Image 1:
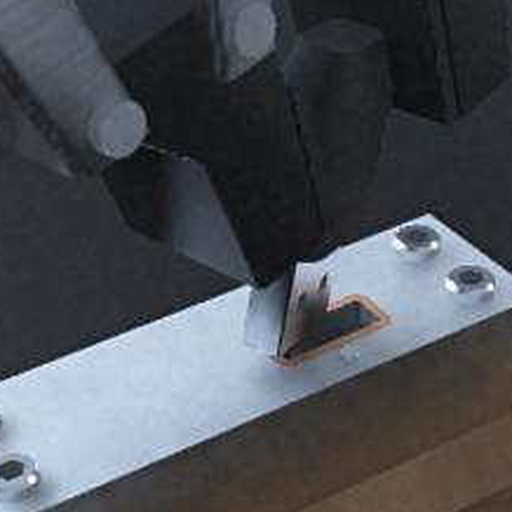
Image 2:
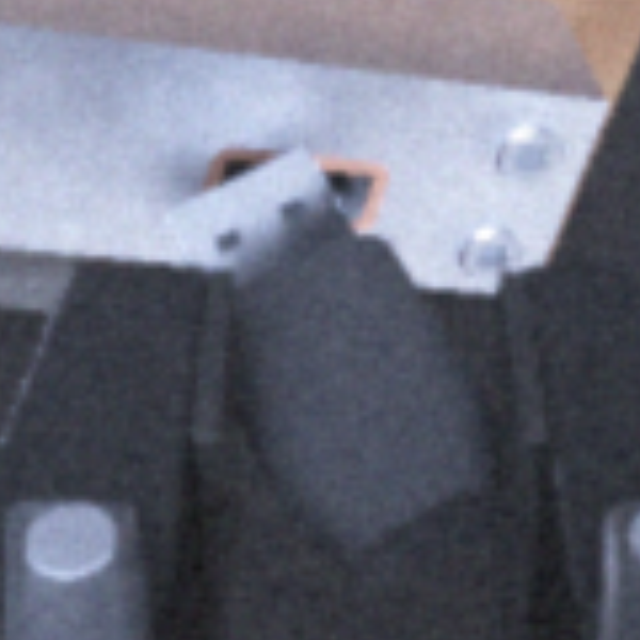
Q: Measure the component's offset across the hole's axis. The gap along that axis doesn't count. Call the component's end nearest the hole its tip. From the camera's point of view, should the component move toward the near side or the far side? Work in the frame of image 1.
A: Toward the far side.
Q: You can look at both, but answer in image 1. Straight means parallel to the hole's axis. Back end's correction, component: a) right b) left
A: b
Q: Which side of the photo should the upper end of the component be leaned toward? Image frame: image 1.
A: The left.
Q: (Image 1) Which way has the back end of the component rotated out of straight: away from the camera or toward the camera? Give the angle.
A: Away from the camera, 7°
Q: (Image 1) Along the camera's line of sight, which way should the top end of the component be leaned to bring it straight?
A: Toward the camera
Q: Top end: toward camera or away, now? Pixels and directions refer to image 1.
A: away
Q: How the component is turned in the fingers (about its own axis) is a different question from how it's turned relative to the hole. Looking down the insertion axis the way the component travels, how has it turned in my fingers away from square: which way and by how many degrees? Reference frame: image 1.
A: Counterclockwise, 14 degrees
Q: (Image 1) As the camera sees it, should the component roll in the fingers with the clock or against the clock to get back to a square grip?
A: with the clock
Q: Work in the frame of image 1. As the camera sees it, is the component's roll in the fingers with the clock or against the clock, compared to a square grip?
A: against the clock
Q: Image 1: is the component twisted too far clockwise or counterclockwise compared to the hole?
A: counterclockwise
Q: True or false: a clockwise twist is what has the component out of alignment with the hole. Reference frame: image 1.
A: False
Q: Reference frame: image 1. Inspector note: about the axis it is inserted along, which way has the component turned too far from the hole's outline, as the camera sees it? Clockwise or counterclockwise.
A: counterclockwise
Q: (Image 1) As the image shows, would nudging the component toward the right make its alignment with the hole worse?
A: No
